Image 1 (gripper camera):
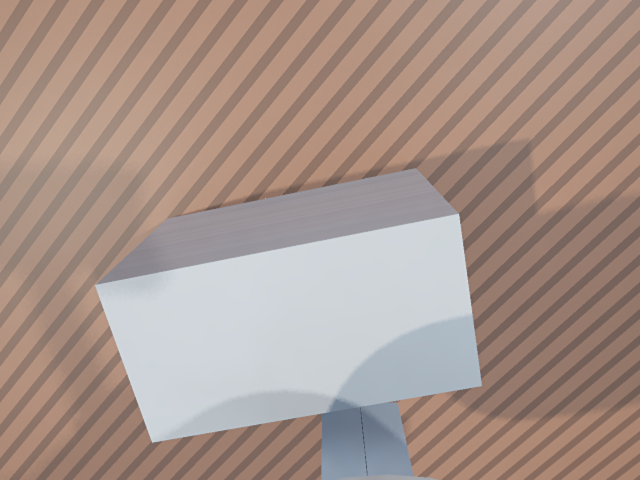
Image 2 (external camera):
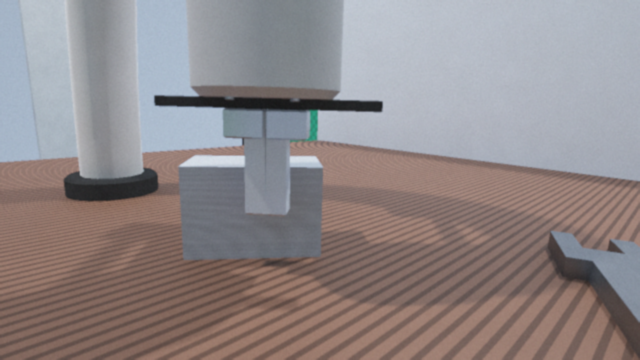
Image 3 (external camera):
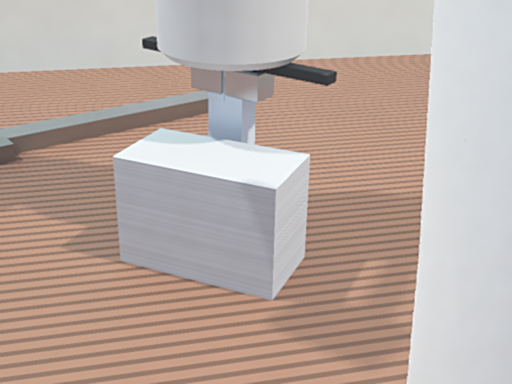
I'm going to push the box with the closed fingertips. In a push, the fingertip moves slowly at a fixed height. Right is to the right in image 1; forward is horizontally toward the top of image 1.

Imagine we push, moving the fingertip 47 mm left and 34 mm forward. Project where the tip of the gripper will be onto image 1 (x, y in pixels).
(205, 318)

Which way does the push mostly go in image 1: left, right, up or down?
left

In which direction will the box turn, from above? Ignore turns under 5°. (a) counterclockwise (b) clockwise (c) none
b

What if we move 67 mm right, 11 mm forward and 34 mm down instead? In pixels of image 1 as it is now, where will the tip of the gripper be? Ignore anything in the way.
(534, 336)

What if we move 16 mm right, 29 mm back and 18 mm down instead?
(397, 455)

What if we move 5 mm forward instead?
(359, 403)
